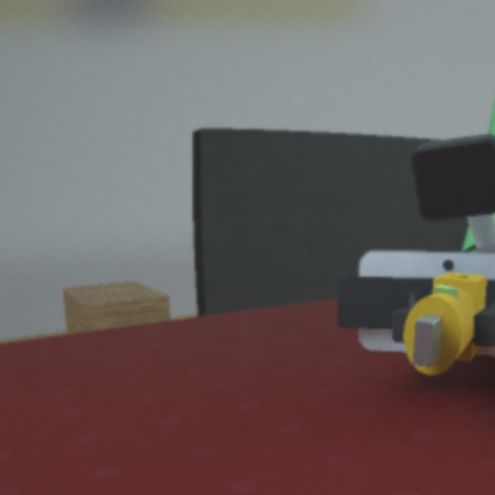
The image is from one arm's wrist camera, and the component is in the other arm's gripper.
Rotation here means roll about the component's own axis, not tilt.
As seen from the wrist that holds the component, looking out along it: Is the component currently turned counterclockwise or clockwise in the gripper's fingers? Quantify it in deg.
Counterclockwise, 4°
